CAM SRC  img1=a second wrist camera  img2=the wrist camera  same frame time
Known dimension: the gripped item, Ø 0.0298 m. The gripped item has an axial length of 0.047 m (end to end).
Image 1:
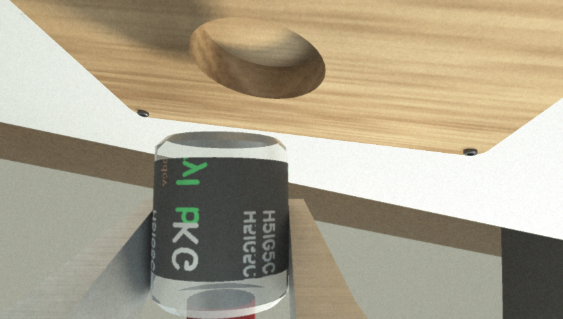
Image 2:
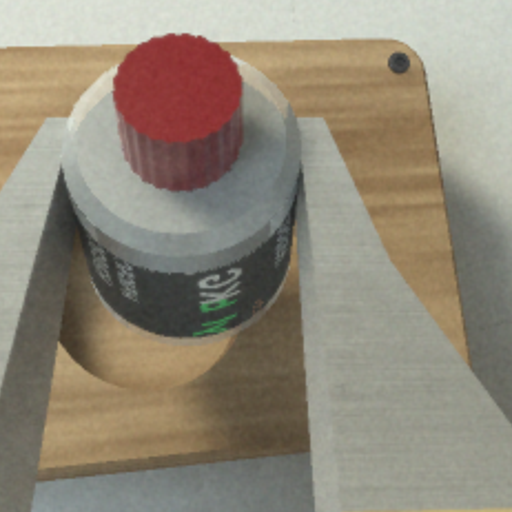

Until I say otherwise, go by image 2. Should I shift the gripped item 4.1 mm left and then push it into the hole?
Not yet. Swing the gripped item's back end 10 degrees right and 12 degrees down in the image, pivoting on its leading end. Then make that move, and push it straight in.
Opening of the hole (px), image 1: (257,65)
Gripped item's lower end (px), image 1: (223,141)
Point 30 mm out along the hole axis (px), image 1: (232,183)
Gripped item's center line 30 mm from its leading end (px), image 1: (221,274)
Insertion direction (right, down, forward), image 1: [0.17, -0.94, 0.29]
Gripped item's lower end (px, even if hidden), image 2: (190,254)
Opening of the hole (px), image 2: (148,286)
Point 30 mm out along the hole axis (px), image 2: (170,246)
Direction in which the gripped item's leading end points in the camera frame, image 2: [-0.04, 0.51, 0.86]
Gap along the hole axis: 20.2 mm
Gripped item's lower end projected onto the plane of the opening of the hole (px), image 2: (173,280)
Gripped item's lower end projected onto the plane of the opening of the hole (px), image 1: (240,65)
